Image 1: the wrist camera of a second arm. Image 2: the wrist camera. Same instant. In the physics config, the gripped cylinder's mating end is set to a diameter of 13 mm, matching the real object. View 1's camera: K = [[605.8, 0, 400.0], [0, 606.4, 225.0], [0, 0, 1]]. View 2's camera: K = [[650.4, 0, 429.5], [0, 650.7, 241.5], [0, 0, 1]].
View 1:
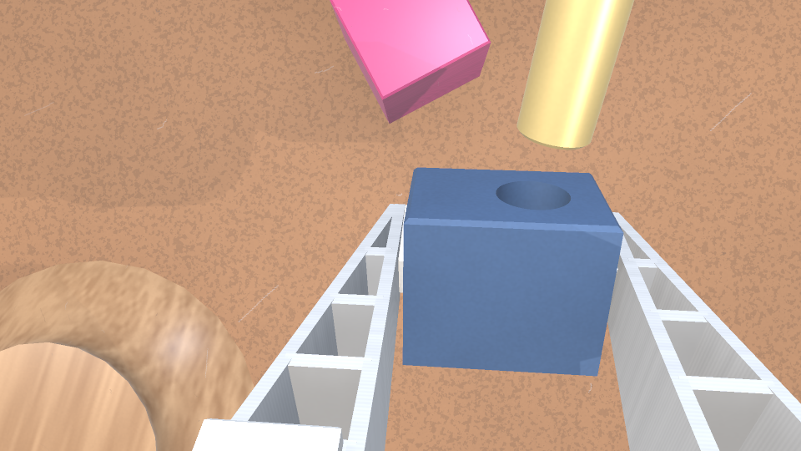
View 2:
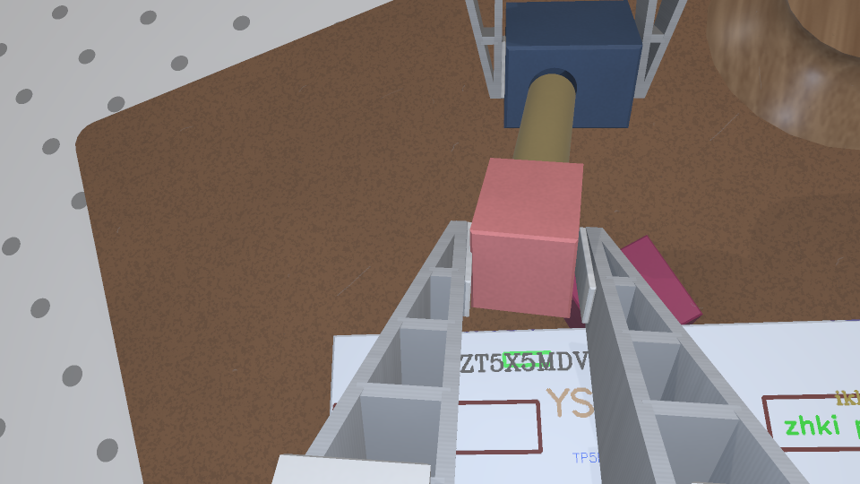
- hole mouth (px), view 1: (532, 194)
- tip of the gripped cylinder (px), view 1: (552, 135)
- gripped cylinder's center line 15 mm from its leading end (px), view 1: (575, 50)
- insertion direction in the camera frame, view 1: [0.00, 0.90, 0.44]
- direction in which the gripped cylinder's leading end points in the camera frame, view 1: [-0.12, 0.85, 0.51]
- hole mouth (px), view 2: (552, 89)
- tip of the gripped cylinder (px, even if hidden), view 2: (551, 95)
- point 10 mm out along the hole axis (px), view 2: (554, 107)
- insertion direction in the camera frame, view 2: [0.09, -0.67, 0.74]
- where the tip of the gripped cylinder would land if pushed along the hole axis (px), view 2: (549, 71)
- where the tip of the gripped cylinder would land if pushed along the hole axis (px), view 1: (544, 207)

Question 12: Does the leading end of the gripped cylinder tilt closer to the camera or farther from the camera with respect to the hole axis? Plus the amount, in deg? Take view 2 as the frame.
5° farther

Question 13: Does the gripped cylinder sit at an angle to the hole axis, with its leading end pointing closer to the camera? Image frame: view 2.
no

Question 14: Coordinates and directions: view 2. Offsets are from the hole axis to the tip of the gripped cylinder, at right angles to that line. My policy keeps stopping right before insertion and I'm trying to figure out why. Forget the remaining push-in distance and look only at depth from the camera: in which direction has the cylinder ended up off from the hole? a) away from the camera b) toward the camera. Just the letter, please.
b

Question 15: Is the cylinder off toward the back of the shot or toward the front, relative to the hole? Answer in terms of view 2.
Toward the front

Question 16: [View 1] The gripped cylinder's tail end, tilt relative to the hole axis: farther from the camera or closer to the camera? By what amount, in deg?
3° closer

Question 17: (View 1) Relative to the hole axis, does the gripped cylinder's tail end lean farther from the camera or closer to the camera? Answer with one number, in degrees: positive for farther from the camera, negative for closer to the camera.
-3

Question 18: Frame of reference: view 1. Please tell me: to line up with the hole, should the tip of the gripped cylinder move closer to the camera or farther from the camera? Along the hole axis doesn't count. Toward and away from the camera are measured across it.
farther
